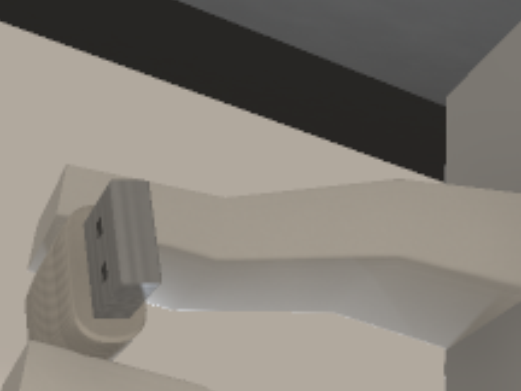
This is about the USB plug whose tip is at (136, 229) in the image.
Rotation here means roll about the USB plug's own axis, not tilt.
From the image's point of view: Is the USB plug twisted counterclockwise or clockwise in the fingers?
counterclockwise

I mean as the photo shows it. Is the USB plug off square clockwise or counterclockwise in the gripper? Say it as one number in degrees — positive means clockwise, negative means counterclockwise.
-17

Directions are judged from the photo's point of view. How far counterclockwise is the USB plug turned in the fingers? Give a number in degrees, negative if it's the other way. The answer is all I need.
+17

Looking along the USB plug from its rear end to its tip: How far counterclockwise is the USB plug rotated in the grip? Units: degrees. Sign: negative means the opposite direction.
-17
